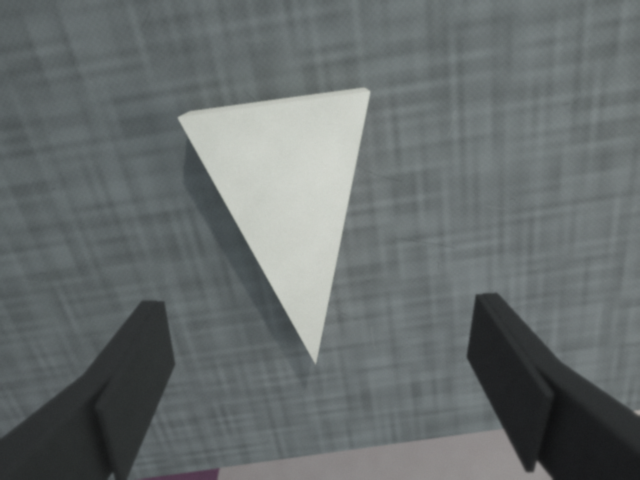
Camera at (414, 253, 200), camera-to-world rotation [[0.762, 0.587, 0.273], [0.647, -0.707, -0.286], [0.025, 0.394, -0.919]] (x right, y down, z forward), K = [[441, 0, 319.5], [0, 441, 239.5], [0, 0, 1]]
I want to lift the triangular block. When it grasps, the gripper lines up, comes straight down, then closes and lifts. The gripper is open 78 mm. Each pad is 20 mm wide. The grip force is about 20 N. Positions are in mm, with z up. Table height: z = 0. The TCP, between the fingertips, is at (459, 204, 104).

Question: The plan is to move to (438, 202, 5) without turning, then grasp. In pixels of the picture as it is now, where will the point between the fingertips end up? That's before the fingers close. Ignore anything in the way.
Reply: (276, 181)

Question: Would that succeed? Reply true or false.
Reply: true

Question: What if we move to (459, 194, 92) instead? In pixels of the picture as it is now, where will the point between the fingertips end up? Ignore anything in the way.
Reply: (296, 329)

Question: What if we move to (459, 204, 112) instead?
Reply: (322, 348)

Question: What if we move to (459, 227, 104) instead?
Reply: (380, 270)
